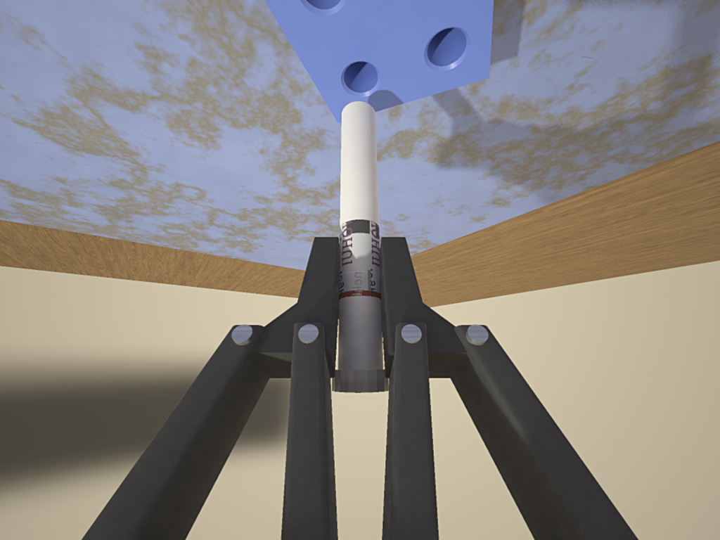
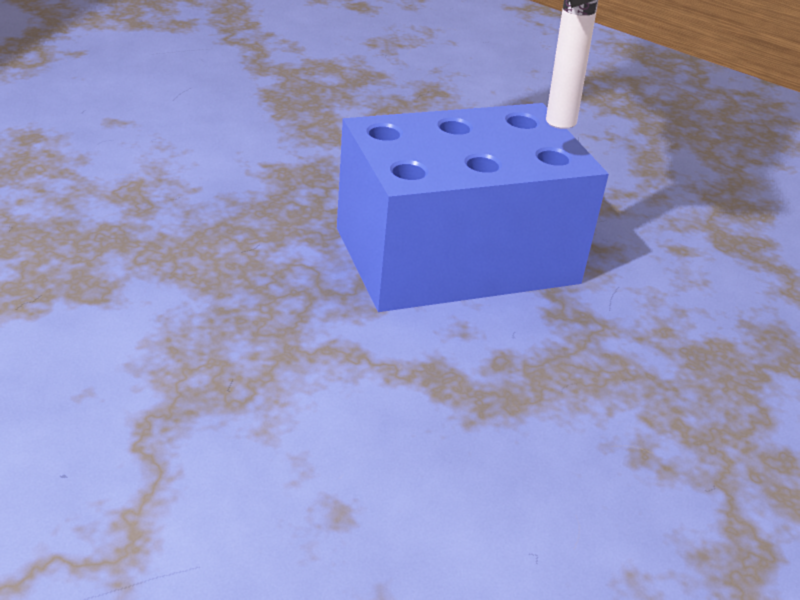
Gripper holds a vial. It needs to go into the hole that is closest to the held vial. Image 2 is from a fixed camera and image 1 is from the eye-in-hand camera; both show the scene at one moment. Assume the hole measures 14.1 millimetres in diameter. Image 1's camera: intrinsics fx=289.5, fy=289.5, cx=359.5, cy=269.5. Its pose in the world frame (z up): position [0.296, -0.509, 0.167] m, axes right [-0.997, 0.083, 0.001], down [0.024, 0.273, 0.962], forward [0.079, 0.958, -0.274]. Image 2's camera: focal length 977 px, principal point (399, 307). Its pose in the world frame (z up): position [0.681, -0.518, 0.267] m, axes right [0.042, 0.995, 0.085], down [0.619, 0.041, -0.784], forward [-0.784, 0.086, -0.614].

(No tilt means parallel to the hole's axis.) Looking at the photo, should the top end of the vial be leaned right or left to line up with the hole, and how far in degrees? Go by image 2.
Right, 2°

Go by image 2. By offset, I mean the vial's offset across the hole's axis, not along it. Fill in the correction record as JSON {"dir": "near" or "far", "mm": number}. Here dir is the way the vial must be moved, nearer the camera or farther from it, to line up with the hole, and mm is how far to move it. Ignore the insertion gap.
{"dir": "far", "mm": 0.9}

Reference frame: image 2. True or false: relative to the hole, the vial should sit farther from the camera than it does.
True

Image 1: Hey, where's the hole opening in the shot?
(360, 80)

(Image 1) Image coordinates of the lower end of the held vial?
(358, 113)

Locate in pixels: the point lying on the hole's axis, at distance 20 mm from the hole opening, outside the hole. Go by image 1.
(361, 120)

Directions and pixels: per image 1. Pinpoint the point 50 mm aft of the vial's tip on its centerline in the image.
(359, 228)

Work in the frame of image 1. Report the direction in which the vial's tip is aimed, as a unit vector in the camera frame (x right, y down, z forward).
[-0.01, -0.95, 0.31]

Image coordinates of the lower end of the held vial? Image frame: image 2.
(561, 122)

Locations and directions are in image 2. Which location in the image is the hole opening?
(553, 156)

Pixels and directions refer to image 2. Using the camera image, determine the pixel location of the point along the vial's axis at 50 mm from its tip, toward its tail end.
(579, 9)

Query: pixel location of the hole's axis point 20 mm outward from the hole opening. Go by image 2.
(562, 115)

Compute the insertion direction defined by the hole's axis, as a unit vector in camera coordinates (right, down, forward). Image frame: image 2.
[-0.09, 0.78, 0.61]

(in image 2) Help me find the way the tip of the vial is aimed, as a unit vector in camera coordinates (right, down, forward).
[-0.05, 0.79, 0.61]

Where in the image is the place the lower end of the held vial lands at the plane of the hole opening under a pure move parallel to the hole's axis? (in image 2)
(553, 157)

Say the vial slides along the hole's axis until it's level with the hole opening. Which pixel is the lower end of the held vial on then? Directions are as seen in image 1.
(358, 80)

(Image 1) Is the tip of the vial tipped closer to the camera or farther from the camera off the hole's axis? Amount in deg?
Farther, 2°

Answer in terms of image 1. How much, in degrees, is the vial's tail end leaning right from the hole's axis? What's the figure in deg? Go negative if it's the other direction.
0

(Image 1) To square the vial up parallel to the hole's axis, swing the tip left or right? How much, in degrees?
0°
